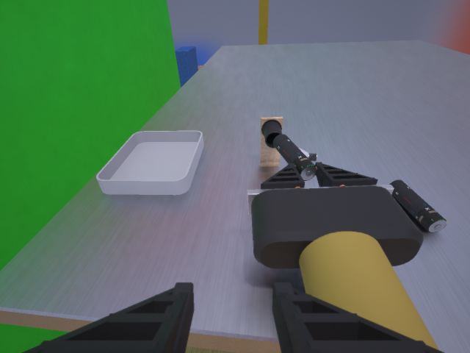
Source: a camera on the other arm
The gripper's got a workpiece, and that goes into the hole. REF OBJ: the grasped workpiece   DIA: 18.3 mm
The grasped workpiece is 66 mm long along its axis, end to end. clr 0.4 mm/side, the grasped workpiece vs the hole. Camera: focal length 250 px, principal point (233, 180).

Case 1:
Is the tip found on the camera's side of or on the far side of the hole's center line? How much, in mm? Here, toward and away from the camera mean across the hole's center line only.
1.7 mm to the camera's side
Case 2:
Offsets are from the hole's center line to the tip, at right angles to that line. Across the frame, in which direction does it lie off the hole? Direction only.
right
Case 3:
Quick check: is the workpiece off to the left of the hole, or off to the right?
It's off to the right.
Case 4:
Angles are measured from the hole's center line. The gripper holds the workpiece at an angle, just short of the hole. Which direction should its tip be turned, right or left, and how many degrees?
Right, 15 degrees
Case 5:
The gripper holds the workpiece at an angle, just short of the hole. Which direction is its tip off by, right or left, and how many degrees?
Left, 15 degrees
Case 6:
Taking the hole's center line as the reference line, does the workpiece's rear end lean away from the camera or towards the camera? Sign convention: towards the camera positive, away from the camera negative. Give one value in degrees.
-7
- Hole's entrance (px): (274, 140)
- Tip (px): (280, 141)
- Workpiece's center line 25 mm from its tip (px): (289, 152)
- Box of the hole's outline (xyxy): [266, 132, 282, 147]
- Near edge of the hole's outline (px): (272, 133)
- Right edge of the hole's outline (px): (282, 137)
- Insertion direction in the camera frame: [0.02, -0.59, 0.81]
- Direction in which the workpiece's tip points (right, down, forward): [-0.27, -0.58, 0.77]
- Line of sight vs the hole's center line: 28°
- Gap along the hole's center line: 9.8 mm
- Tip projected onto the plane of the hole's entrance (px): (279, 137)
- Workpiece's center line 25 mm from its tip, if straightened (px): (283, 152)
